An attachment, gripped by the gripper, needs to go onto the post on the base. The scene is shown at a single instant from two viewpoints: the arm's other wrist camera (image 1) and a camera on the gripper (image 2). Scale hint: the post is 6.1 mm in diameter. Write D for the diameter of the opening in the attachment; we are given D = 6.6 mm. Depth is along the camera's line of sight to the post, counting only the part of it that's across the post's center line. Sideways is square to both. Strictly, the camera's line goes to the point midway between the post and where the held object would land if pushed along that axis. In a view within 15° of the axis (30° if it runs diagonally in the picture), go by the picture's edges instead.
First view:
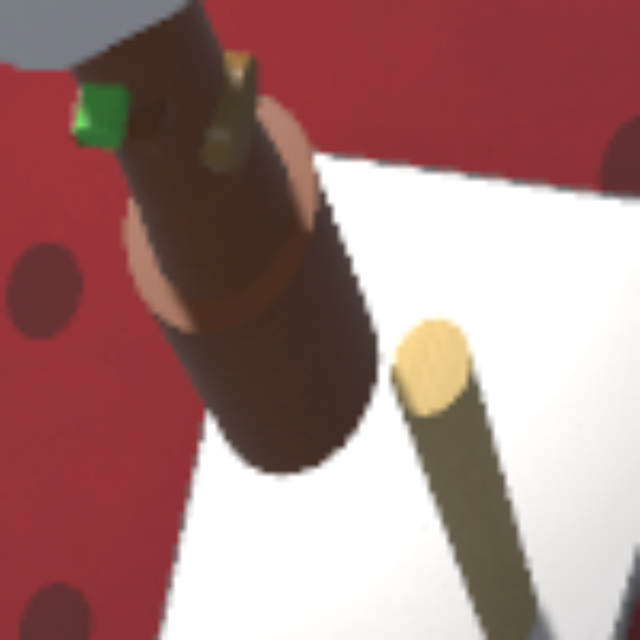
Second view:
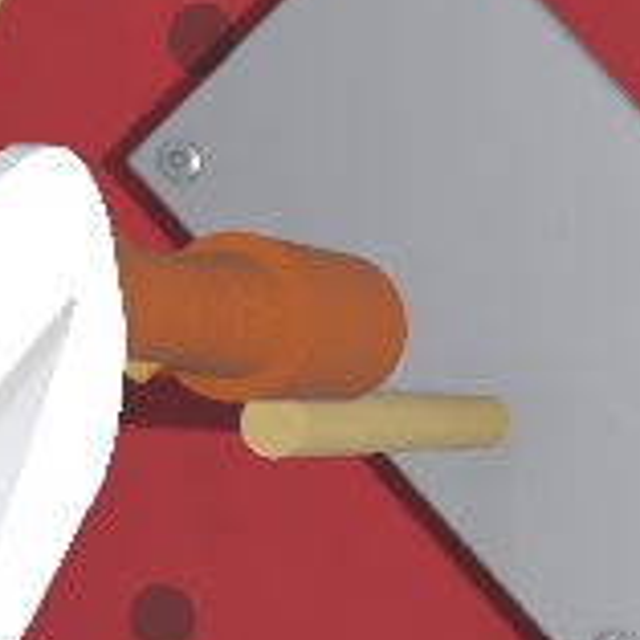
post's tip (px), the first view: [430, 366]
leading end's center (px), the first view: [295, 377]
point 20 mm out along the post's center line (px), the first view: [390, 241]
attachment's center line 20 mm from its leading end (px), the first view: [233, 243]
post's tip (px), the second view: [273, 423]
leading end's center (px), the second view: [335, 327]
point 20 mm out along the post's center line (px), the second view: [172, 424]
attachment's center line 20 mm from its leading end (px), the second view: [251, 318]
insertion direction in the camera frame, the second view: [0.17, -0.03, 0.99]
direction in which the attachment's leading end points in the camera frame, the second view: [0.13, -0.03, 0.99]
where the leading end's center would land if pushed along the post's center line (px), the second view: [337, 327]
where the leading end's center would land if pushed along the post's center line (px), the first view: [296, 379]
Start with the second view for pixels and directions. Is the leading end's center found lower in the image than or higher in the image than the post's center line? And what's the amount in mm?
8.8 mm higher
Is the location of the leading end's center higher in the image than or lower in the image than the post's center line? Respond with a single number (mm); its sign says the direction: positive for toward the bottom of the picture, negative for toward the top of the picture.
-8.8
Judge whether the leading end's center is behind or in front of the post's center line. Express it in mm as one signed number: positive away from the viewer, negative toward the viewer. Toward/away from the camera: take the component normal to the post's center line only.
-5.7
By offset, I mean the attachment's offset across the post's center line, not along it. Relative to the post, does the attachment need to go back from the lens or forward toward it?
Back from the lens, 5.7 mm.
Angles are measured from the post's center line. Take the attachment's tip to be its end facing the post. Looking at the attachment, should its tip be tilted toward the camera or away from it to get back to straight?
toward
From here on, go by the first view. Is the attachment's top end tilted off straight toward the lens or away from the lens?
Away from the lens, 2 degrees.
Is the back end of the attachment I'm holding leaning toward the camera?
No.
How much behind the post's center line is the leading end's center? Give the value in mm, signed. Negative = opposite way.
5.0
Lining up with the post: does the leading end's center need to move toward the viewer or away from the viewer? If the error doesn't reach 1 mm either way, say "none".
toward
